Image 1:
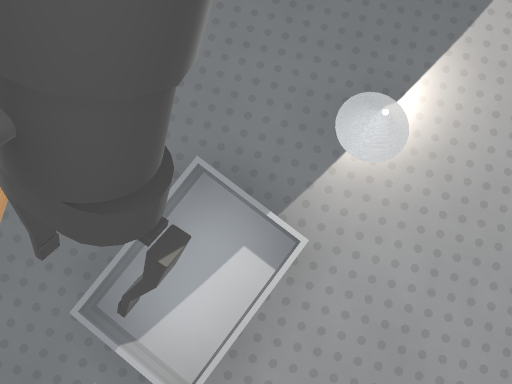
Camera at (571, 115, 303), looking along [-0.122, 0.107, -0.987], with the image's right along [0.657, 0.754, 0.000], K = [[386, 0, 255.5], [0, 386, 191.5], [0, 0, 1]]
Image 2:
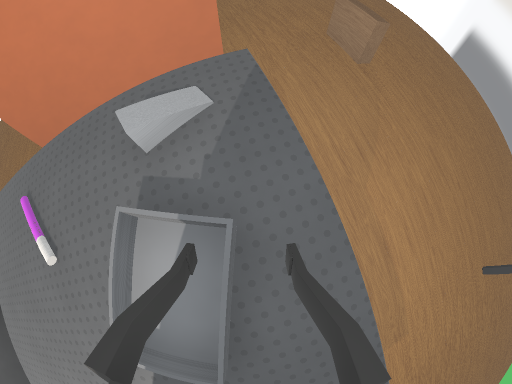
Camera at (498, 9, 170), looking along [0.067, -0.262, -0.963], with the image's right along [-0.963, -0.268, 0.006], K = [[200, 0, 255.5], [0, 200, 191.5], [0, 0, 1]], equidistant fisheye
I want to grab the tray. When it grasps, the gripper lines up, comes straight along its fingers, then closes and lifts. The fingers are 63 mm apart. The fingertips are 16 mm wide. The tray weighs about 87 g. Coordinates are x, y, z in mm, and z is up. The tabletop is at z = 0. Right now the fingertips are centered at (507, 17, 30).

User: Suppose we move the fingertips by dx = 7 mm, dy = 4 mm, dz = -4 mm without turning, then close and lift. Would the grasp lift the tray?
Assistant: Yes.

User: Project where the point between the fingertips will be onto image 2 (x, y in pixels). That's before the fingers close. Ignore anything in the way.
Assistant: (229, 256)

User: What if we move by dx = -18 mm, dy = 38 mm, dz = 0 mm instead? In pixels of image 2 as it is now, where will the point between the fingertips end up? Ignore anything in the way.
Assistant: (250, 310)

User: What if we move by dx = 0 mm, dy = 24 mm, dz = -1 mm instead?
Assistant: (231, 285)

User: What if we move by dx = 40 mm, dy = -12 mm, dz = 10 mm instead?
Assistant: (187, 219)

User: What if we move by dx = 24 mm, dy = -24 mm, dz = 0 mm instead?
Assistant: (217, 211)
